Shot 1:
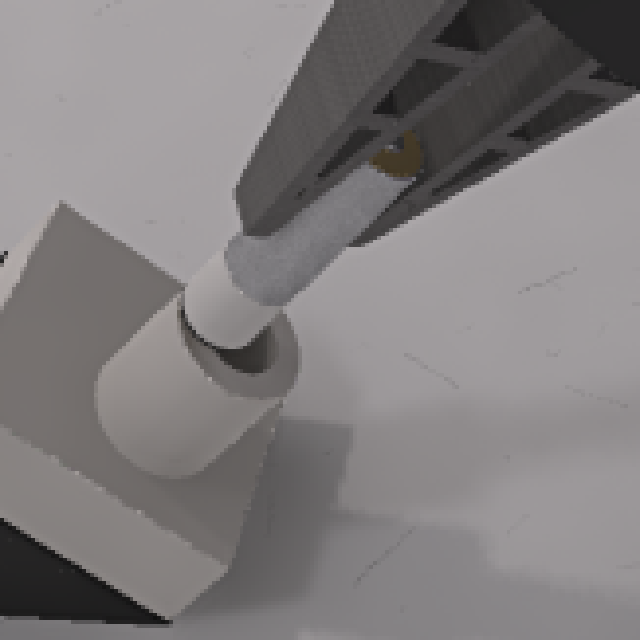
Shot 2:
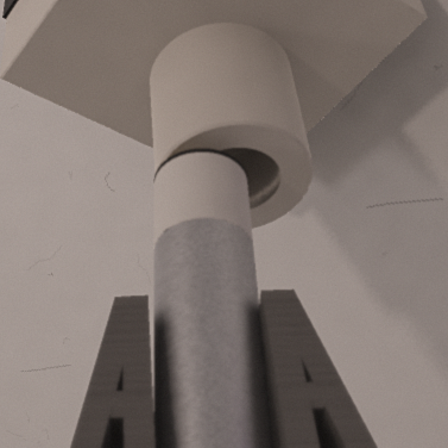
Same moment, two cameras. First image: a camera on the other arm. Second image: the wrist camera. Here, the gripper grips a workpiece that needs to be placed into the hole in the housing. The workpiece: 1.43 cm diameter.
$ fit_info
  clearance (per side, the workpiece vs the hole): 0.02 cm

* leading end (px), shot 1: (215, 315)
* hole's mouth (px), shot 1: (240, 335)
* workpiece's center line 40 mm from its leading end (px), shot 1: (351, 178)
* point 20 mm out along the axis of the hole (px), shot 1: (310, 270)
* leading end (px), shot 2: (200, 179)
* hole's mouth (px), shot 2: (234, 181)
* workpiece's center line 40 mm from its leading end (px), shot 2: (211, 413)
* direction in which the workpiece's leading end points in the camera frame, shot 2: [-0.01, -0.71, 0.71]
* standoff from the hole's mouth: 1.7 mm
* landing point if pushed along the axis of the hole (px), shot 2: (199, 171)
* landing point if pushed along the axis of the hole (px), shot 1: (210, 321)
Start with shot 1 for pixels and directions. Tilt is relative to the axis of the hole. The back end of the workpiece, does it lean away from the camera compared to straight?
No
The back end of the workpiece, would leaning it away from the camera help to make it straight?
Yes
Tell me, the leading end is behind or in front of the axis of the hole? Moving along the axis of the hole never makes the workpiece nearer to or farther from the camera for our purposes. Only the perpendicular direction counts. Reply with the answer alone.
in front
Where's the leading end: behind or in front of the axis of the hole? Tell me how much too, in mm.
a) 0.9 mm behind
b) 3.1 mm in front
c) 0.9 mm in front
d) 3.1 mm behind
b
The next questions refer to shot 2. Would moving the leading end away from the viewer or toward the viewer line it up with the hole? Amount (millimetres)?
away, 3.1 mm
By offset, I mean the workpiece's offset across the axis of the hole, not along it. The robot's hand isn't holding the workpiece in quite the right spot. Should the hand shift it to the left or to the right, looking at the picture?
It should shift it to the right.
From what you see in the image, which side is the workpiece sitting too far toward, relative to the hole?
The left
